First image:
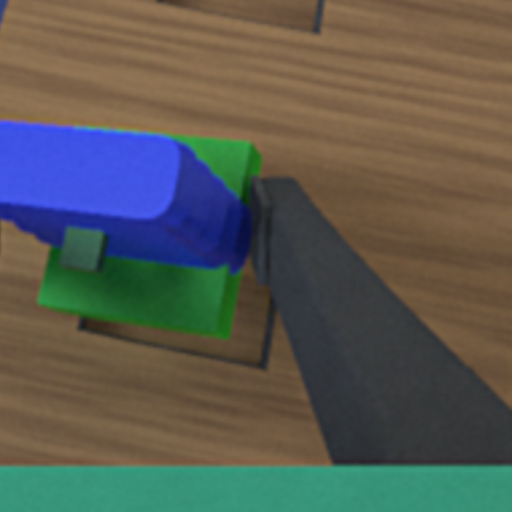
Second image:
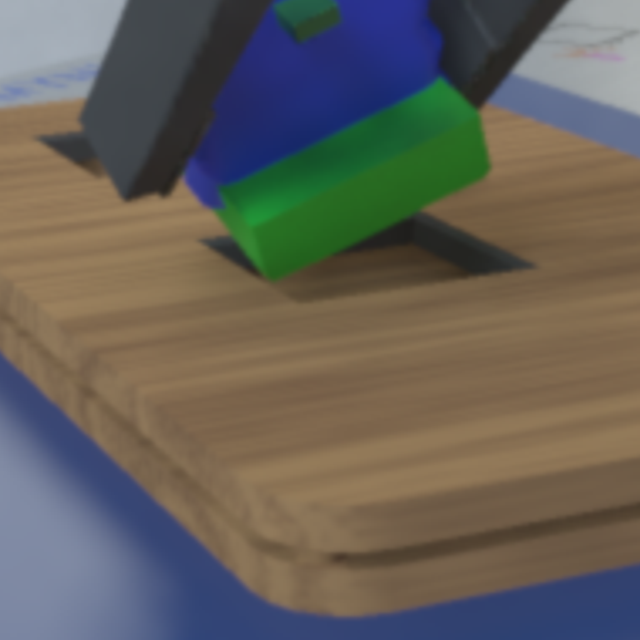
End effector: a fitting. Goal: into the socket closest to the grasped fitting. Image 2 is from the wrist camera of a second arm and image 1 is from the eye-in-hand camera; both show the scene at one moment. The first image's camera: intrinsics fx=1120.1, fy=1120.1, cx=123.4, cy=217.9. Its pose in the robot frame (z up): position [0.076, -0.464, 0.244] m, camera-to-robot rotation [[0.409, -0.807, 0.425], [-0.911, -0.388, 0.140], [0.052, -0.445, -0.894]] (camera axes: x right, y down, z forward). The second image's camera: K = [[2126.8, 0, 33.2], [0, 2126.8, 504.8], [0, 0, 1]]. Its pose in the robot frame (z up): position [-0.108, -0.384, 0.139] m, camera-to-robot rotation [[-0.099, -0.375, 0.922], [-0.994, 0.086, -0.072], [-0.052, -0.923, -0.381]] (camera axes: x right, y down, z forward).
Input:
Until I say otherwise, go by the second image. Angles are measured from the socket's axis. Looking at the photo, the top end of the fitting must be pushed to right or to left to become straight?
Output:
right
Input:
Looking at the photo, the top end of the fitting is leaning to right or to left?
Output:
left
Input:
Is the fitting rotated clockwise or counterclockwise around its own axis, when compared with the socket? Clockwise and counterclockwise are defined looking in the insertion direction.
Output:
clockwise
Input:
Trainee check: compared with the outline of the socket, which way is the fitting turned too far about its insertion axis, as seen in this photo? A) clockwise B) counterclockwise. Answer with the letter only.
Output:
A
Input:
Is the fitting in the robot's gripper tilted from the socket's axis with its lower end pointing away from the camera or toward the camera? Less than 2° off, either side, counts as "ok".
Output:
away
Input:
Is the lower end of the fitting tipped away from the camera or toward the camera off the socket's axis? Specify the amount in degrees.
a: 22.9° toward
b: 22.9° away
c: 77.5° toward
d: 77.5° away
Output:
b
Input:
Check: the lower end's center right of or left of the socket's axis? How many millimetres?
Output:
4.3 mm left
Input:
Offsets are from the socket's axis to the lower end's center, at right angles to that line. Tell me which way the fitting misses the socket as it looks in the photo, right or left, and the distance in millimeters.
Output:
Left, 4.3 millimeters
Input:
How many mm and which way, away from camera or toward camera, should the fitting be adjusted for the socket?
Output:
4.0 mm away from the camera.
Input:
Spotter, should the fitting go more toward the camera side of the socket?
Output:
No
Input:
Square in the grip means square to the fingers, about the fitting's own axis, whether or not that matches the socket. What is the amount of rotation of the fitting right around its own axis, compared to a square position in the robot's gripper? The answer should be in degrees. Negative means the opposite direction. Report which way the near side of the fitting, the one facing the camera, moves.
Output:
-12.4
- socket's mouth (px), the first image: [188, 263]
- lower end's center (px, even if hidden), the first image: [161, 238]
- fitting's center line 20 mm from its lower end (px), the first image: [119, 207]
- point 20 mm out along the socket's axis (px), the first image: [201, 213]
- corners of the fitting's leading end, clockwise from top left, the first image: [100, 148], [260, 163], [228, 336], [65, 310]
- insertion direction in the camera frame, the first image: [-0.05, 0.44, 0.89]
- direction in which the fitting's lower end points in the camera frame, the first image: [0.35, 0.26, 0.90]
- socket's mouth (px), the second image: [362, 252]
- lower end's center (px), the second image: [328, 175]
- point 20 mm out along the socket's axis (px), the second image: [363, 102]
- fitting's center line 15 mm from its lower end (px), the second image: [302, 79]
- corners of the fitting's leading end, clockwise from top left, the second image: [183, 172], [379, 76], [485, 178], [273, 282]
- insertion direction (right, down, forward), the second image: [0.05, 0.92, 0.38]
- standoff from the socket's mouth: 11.5 mm
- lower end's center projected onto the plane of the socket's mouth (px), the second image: [328, 261]
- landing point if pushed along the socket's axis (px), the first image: [156, 265]
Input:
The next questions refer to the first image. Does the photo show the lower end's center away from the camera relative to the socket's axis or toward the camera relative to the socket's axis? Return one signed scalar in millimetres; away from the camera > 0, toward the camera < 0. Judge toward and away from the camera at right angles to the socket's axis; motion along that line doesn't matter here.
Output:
-1.8
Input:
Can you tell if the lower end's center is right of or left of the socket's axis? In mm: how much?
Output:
5.6 mm left
